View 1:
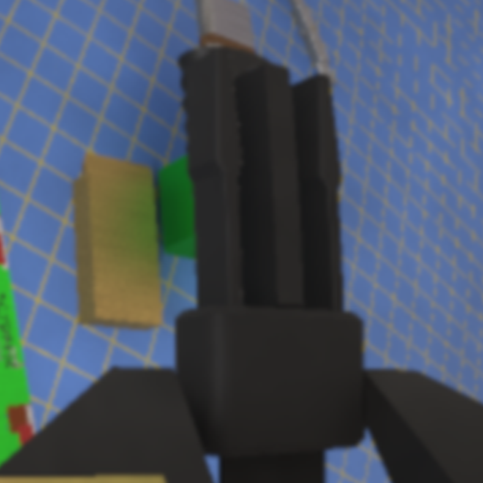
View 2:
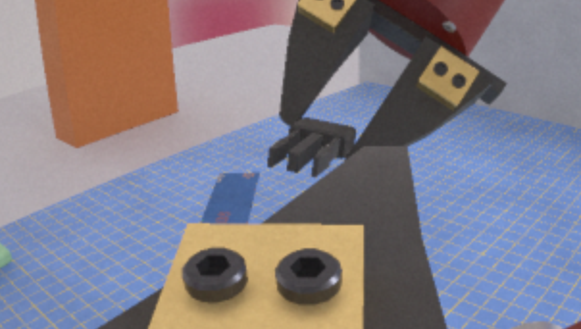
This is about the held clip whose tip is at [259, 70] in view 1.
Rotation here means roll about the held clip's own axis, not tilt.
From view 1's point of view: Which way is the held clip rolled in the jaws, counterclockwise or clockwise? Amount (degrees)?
22° clockwise

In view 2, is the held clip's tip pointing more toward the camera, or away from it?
Toward
